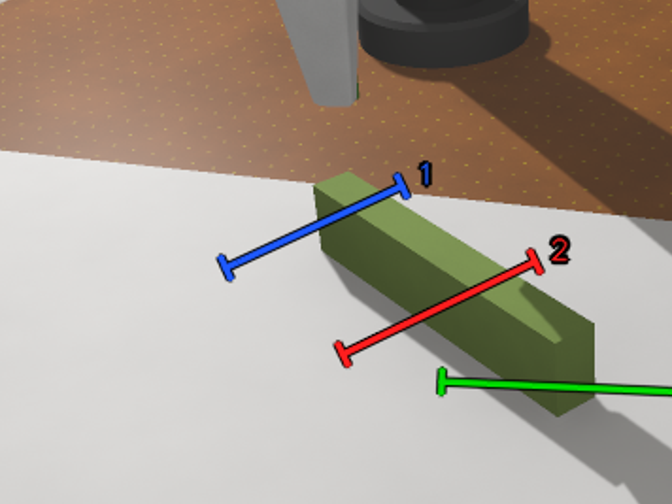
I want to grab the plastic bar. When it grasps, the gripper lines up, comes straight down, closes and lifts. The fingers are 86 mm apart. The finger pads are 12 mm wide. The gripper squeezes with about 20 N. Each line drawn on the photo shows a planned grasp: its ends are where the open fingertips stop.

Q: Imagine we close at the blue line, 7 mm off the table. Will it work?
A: No.
